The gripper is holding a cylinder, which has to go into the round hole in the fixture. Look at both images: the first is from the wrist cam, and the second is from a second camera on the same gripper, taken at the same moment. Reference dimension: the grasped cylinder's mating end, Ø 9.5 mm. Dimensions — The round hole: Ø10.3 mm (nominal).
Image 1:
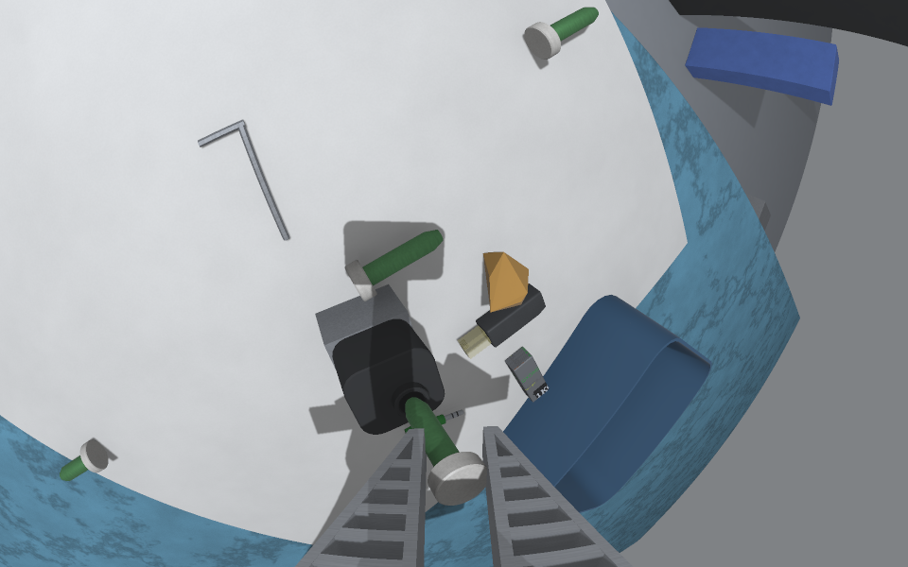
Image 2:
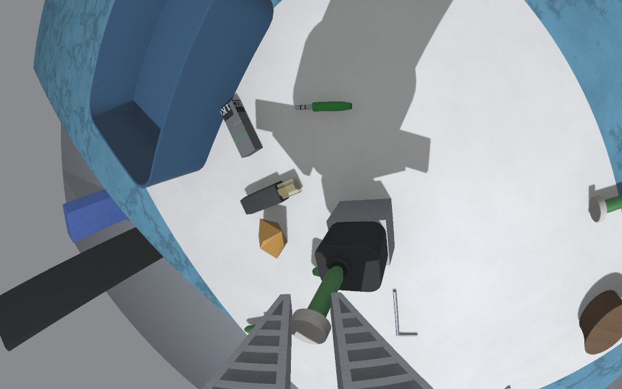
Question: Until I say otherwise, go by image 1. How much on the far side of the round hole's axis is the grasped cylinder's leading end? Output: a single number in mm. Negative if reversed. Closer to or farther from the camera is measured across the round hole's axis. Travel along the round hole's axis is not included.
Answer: 0
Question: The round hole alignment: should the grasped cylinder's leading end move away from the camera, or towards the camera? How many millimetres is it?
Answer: 0 mm
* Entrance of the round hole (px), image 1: [412, 403]
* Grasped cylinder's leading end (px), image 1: [412, 403]
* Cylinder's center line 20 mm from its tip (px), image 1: [432, 437]
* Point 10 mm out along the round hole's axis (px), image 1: [422, 419]
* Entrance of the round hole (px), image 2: [337, 269]
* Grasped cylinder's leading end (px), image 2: [337, 270]
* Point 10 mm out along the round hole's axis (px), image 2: [331, 281]
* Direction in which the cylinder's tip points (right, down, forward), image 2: [0.37, -0.40, 0.84]
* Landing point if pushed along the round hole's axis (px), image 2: [337, 269]
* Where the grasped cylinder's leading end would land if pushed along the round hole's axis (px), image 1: [412, 403]
